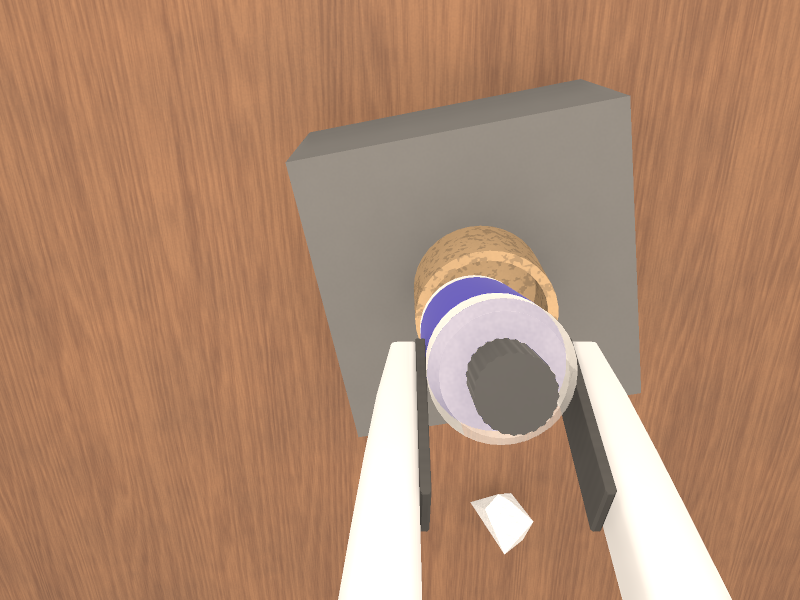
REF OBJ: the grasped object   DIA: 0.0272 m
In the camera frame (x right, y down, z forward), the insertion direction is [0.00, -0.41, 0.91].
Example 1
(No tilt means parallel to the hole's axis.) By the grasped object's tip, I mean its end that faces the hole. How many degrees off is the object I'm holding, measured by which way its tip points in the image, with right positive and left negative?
-4.5°

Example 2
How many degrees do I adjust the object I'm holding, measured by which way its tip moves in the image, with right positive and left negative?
4.5°

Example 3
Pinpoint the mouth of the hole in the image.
(486,318)

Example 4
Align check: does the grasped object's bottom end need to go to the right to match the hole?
yes

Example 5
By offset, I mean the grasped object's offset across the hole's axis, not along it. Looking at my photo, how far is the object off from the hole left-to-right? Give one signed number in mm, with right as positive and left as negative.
-4.1 mm

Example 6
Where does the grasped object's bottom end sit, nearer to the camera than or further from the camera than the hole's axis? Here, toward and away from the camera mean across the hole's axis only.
nearer

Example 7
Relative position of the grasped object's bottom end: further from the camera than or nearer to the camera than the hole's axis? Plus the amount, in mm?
nearer, 3.4 mm

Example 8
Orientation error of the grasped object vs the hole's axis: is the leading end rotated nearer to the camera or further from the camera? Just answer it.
further

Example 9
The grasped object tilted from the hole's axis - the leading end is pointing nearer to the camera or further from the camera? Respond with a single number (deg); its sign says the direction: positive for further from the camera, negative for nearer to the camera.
16.3

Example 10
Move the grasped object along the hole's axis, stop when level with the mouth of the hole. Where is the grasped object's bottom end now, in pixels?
(469,311)

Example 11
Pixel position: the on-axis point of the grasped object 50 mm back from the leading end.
(505,376)

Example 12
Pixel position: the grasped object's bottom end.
(472,327)

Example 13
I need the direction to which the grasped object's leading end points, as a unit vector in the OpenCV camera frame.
[0.00, -0.13, 0.99]

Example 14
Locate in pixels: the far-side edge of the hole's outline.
(499,369)

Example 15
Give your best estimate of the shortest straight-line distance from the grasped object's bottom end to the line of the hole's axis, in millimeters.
5.3 mm
